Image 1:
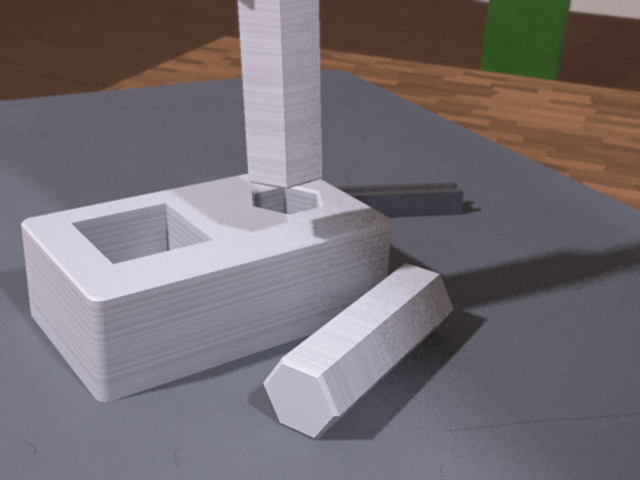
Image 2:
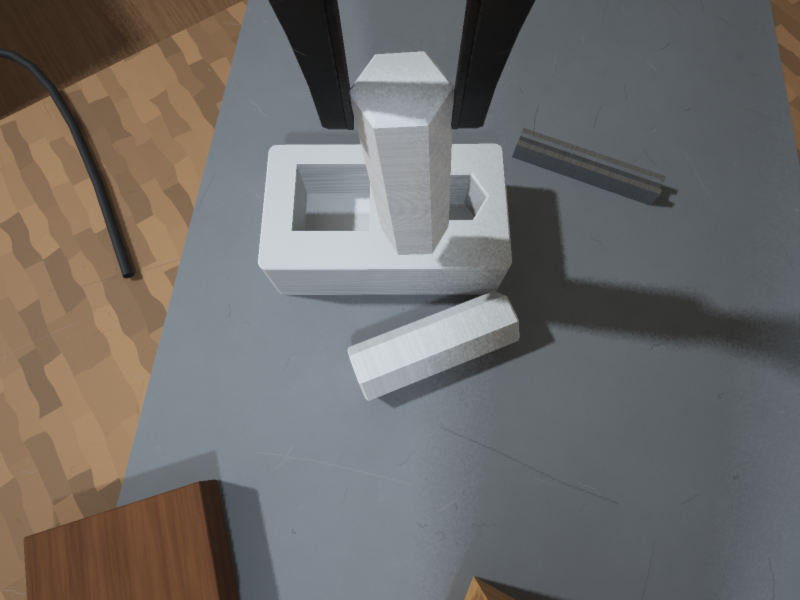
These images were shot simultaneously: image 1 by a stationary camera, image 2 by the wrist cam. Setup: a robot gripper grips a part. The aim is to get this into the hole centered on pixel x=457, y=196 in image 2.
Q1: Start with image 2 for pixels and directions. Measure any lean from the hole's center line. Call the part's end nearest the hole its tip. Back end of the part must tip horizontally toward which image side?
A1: Right
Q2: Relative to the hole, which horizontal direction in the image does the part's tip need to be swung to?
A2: Left
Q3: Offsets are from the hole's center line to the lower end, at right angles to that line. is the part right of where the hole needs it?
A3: no
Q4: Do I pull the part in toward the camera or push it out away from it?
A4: Push it out away from the camera, 28.5 mm.
